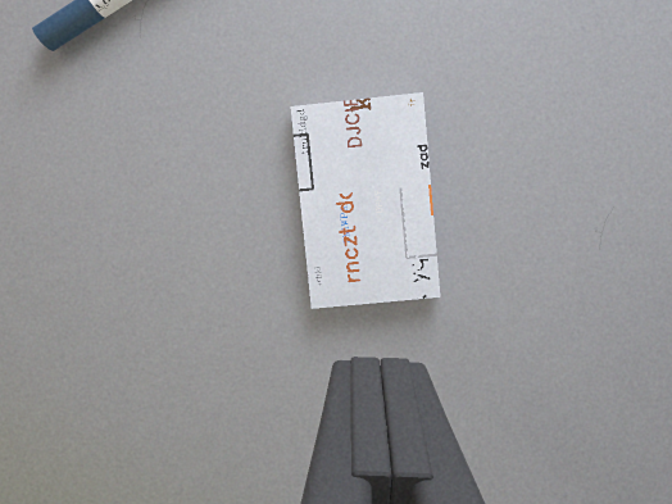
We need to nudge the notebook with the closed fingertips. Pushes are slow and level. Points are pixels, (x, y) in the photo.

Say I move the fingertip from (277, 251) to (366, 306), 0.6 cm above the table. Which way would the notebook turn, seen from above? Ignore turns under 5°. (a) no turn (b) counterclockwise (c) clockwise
b
